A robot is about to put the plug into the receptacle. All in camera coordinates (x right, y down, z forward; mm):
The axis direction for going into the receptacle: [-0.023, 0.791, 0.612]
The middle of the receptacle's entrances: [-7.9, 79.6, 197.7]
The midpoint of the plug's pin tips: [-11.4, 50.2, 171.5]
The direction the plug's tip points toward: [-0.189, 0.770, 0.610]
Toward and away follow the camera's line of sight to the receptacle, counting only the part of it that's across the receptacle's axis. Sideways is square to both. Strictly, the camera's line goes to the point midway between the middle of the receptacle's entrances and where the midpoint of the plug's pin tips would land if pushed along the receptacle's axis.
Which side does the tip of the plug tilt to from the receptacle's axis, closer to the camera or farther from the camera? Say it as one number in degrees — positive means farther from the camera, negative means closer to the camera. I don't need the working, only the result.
1
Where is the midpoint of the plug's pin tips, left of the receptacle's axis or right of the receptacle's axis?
left
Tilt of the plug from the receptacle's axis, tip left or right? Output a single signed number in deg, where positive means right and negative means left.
-10
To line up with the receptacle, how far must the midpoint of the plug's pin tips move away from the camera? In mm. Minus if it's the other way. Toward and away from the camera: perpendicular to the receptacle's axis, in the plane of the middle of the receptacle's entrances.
2
